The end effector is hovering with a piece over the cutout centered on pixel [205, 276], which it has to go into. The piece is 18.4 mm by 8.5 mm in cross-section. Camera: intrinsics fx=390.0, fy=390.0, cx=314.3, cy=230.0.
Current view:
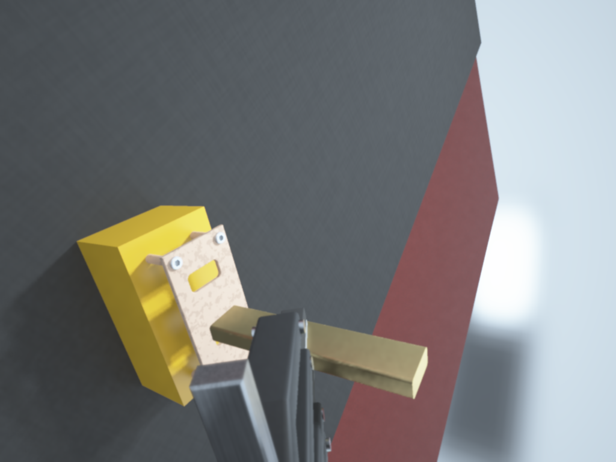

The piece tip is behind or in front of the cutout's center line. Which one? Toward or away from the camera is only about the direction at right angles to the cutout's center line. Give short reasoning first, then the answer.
Leading end at [224, 322], cutout at [205, 276]
Gap along the axis ≈ 33.5 mm
Pushed straight in, it lands at [180, 310]
Its miss has a component of 14.4 px toward the viewer
Scale that way ≈ 1.52 px/mm
Offset = 14.4 / 1.52 = 9.5 mm
Answer: in front
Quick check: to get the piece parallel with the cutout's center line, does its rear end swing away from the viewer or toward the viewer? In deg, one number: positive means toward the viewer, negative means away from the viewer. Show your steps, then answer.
If it were straight, the piece would be seen about 44° from end-on
It's seen about 50° from end-on
Its rear end leans 50 - 44 = 6° away from the viewer, so its leading end points toward the viewer
Answer: +6
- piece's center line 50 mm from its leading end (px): [318, 346]
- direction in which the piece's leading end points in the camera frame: [-0.87, -0.07, 0.50]
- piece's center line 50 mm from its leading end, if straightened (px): [312, 346]
